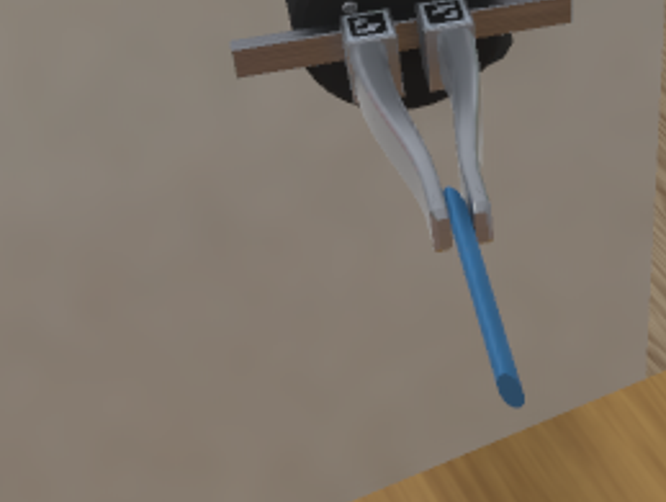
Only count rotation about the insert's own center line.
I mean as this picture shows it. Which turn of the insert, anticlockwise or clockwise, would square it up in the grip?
Clockwise
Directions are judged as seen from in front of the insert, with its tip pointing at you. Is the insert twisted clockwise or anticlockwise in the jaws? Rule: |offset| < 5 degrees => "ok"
Anticlockwise
